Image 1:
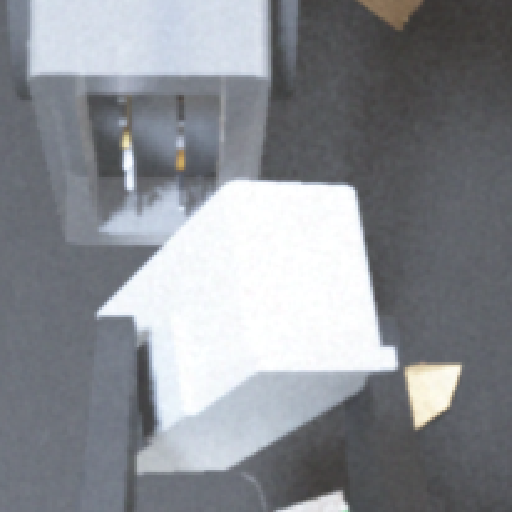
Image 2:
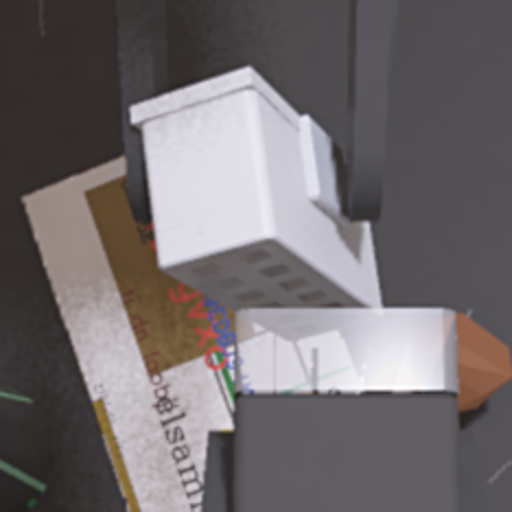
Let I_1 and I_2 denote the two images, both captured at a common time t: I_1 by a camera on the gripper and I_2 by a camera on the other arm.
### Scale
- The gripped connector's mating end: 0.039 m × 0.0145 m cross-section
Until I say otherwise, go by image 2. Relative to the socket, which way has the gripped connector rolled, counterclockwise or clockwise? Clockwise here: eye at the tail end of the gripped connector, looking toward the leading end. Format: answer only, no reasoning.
Clockwise
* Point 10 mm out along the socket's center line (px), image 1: (152, 258)
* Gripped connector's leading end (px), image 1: (215, 255)
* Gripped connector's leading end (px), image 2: (281, 296)
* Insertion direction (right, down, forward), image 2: [0.00, 0.98, -0.18]
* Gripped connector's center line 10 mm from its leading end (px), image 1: (227, 343)
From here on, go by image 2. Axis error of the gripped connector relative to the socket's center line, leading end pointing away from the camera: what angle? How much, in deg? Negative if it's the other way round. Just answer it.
1
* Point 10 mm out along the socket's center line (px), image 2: (336, 294)
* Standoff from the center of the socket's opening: 9.7 mm
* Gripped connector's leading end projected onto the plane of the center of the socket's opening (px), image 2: (281, 372)
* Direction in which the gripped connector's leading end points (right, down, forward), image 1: [-0.13, -0.96, 0.24]
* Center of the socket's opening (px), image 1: (153, 171)
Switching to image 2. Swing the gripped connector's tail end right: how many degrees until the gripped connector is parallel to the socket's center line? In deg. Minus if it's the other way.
8
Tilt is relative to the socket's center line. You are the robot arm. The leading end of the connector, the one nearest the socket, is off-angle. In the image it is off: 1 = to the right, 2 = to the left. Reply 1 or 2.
1
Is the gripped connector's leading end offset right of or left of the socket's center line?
Left
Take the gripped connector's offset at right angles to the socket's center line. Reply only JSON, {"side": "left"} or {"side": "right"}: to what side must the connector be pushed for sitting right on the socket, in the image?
{"side": "right"}
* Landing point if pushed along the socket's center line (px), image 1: (215, 171)
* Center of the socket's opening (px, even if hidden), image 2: (337, 372)
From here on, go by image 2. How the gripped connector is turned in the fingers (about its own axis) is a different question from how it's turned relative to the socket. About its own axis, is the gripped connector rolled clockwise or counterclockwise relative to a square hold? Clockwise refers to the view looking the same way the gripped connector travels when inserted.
Clockwise
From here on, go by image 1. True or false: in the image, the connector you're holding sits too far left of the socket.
False
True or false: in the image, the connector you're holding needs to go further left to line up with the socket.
True
